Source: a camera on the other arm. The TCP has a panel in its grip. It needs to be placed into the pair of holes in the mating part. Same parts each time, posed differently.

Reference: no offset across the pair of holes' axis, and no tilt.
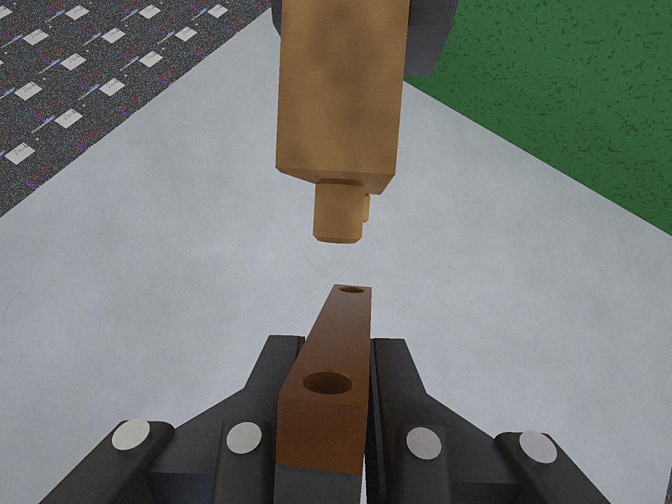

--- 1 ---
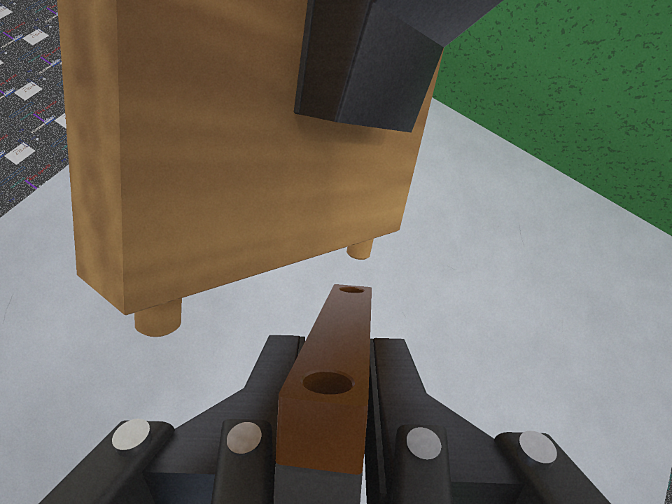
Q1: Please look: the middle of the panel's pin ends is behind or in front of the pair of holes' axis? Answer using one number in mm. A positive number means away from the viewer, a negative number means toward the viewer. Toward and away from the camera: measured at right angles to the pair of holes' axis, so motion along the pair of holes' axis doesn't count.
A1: 1.7
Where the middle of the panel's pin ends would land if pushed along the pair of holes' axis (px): x=283, y=313
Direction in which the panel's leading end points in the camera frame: [-0.17, 0.92, 0.35]

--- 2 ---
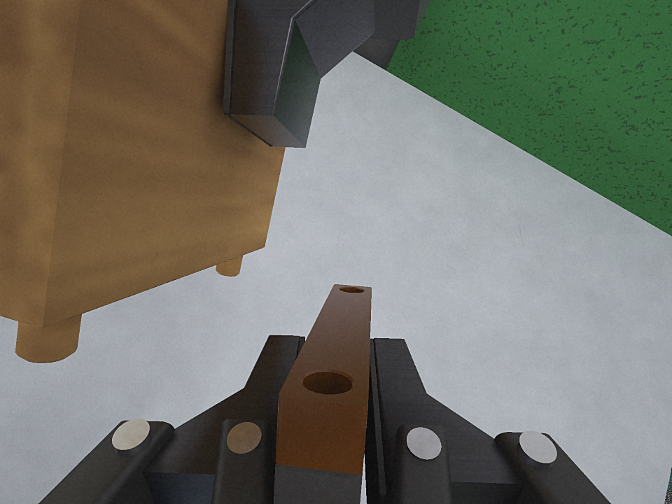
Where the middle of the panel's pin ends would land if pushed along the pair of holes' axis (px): x=169, y=312
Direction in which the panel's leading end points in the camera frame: [-0.23, 0.96, 0.16]

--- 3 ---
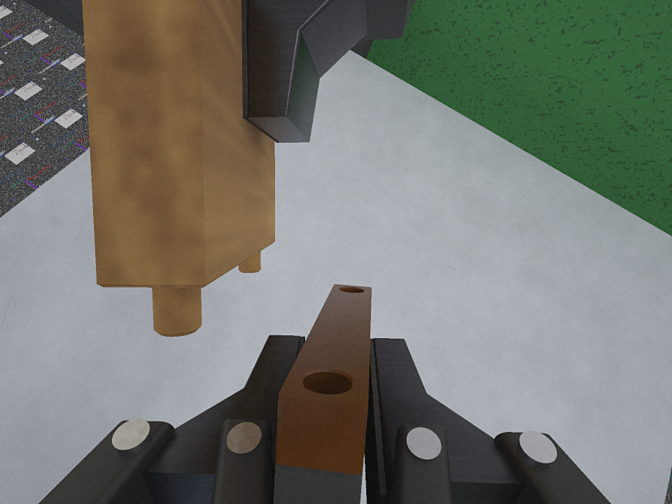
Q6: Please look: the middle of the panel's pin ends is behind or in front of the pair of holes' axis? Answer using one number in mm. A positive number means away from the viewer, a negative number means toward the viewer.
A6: 5.7
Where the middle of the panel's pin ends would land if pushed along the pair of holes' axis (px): x=225, y=307
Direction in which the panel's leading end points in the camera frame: [-0.01, 0.99, 0.10]

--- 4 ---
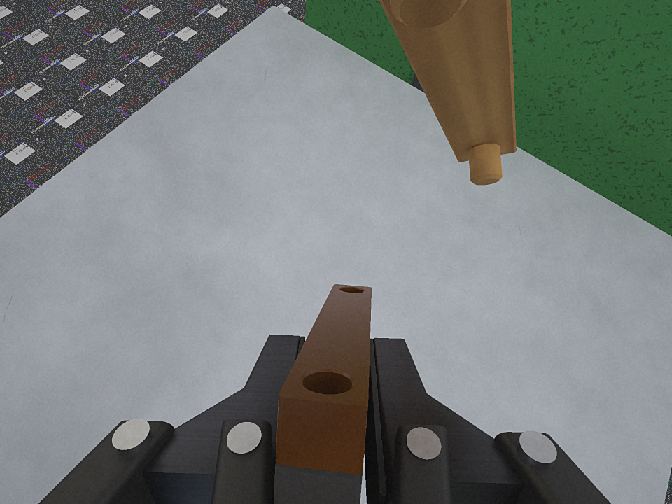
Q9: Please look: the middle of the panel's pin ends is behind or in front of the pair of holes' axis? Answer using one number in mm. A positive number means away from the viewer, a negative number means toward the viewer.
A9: -13.6
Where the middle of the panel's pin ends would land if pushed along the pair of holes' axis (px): x=446, y=361
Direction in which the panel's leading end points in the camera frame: [0.04, 0.99, -0.12]

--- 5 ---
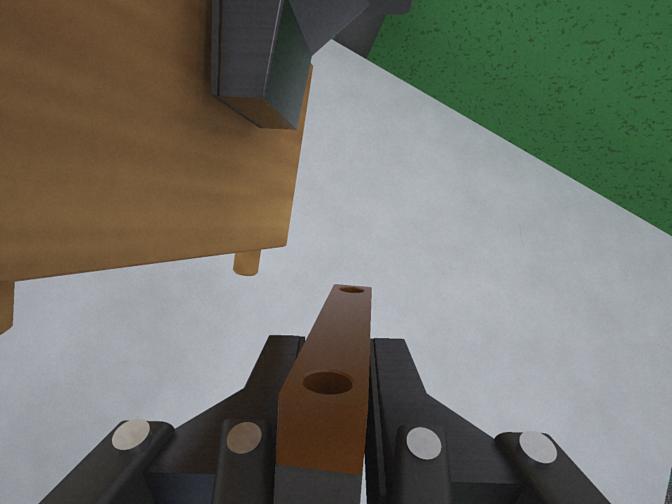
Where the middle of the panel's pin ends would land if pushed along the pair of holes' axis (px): x=159, y=317
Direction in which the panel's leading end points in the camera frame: [-0.17, 0.98, 0.15]

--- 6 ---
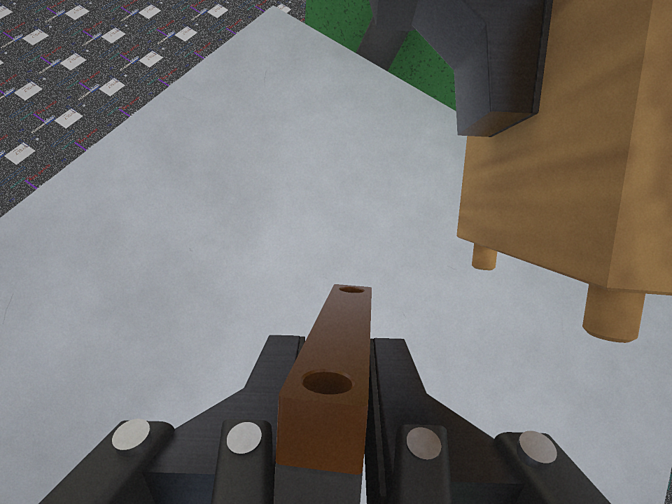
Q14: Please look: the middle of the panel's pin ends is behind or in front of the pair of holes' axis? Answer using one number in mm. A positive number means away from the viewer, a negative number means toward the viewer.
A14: 11.0
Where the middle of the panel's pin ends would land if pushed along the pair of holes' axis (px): x=519, y=326
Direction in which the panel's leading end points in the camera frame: [-0.06, 0.99, 0.13]

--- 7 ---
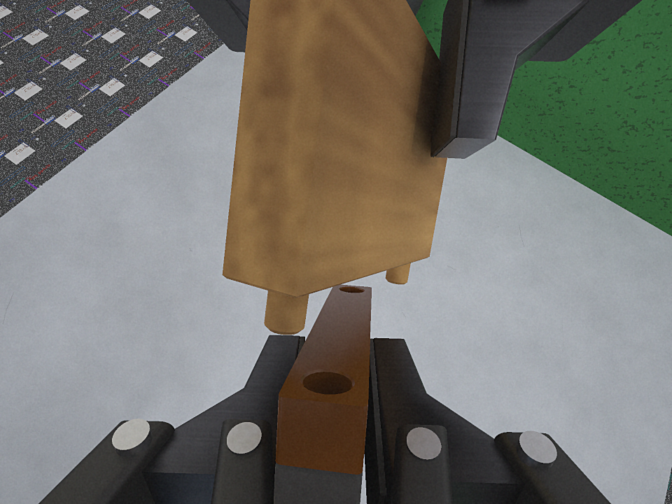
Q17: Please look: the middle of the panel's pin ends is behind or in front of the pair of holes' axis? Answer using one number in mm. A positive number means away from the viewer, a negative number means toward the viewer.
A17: 5.2
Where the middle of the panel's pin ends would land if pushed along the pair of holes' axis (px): x=355, y=312
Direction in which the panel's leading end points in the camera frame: [-0.14, 0.98, 0.14]
